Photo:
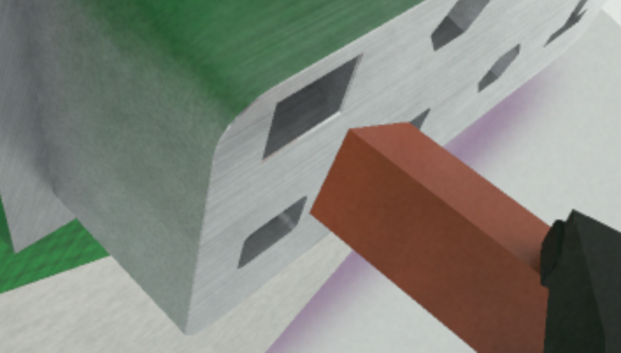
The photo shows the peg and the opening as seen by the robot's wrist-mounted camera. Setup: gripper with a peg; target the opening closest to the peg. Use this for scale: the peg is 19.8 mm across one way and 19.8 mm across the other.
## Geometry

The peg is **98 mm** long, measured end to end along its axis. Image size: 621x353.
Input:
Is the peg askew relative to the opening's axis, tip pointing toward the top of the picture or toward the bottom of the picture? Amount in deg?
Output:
down, 6°

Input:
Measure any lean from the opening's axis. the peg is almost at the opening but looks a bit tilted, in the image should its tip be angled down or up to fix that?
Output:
its tip should be angled up.

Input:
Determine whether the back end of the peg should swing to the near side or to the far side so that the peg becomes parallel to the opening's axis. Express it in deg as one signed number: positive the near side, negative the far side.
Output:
-13

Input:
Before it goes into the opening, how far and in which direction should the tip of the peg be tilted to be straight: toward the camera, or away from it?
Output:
13° toward the camera

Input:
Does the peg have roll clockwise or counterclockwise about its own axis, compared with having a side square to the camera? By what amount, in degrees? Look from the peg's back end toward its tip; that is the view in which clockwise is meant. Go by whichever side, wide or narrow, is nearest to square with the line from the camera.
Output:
counterclockwise, 28°

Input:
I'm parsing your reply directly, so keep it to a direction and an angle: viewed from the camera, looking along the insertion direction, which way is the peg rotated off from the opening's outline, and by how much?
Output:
clockwise 29°

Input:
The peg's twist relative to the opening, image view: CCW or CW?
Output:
CW
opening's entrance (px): x=312, y=108
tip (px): x=360, y=165
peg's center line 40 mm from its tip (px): x=510, y=282
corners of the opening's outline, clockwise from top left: x=278, y=103, x=362, y=54, x=340, y=113, x=262, y=162
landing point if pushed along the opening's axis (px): x=306, y=112
